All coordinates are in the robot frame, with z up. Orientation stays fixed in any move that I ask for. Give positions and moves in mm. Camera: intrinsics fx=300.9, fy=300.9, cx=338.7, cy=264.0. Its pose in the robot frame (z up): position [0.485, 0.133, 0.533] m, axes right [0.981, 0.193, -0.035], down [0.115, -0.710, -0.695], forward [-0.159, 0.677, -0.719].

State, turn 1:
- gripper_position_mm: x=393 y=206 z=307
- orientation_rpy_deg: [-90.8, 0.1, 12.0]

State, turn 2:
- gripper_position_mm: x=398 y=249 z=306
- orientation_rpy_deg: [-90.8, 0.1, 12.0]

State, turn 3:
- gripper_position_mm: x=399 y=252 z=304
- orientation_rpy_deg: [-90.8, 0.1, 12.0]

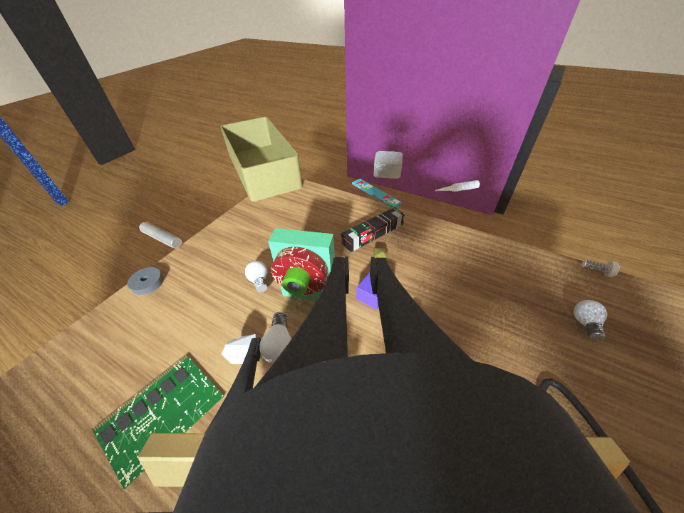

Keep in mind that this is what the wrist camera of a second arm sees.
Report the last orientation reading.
[-90.8, 0.1, 12.0]
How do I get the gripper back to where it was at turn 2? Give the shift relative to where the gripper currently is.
x=-1 y=-3 z=2
